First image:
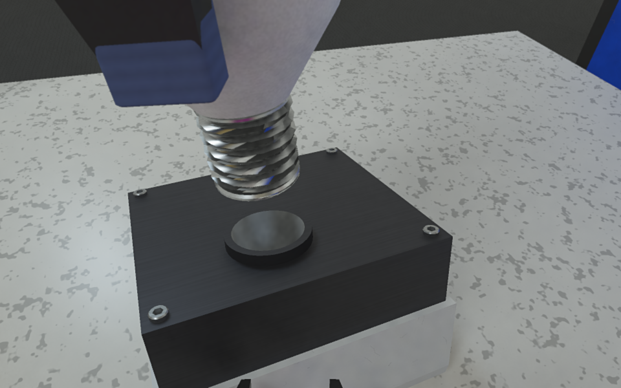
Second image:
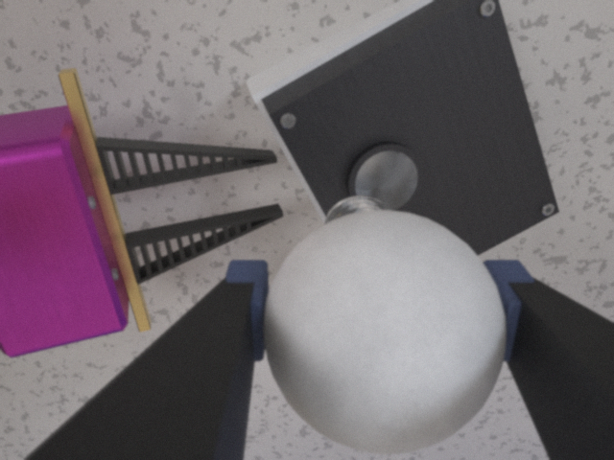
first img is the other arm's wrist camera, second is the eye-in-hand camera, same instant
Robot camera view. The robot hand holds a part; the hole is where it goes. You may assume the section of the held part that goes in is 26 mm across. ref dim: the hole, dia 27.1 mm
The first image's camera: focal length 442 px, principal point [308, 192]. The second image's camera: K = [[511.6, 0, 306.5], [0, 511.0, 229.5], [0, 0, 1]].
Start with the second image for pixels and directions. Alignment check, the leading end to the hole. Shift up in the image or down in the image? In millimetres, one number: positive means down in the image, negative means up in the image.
-3.8
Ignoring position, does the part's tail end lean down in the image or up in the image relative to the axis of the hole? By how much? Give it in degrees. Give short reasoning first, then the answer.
Leading end at [358, 227]
50 mm back along its center line: [375, 304]
If it were straight, that would be at [408, 305]
The difference has a component of 2.6 px up in the image
At about 3.1 px/mm, that's 2.6 / 3.1 = 0.8 mm
Its tail end leans asin(0.8 / 50) = 1° that way, so its leading end points down in the image
Answer: 1° up
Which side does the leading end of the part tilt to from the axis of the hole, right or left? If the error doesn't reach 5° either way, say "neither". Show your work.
Leading end at [358, 227]
50 mm back along its center line: [375, 304]
If it were straight, that would be at [408, 305]
The difference has a component of 31.6 px left
At about 3.57 px/mm, that's 31.6 / 3.57 = 8.9 mm
Its tail end leans asin(8.9 / 50) = 10° that way, so its leading end points right
Answer: right
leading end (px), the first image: [257, 175]
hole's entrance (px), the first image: [268, 229]
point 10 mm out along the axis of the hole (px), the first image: [265, 205]
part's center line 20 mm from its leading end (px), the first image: [245, 114]
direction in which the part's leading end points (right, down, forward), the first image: [0.09, 0.78, 0.62]
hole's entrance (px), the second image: [386, 182]
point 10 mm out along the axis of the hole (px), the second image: [394, 191]
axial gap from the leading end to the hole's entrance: 32.1 mm
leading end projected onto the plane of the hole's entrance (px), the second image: [338, 194]
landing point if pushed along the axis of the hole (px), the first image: [268, 263]
